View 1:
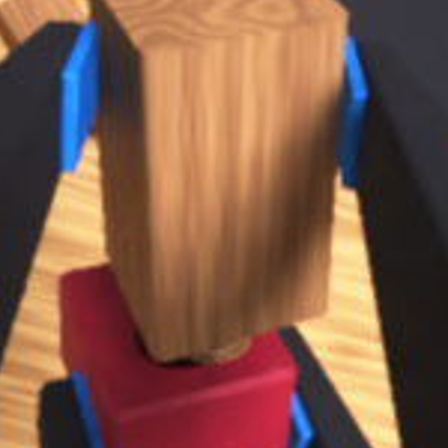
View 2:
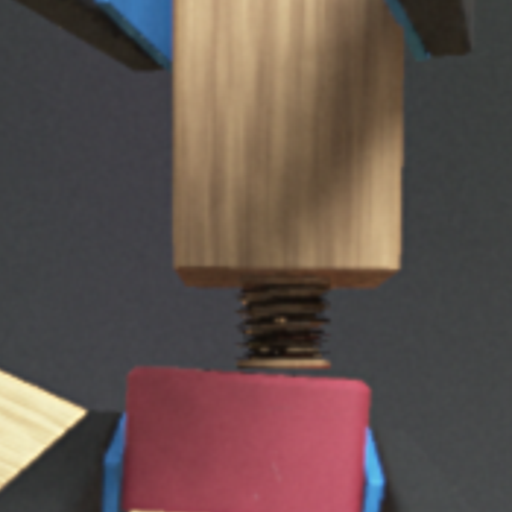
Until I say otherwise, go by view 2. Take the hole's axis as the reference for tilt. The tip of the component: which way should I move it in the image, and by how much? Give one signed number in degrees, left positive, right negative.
3°
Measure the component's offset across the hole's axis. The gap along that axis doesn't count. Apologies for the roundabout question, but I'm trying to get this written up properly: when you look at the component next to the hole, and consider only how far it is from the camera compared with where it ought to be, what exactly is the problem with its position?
It's too close to the camera
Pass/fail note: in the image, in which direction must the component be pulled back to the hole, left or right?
Left
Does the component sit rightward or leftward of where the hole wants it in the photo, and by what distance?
Rightward, 6.1 mm
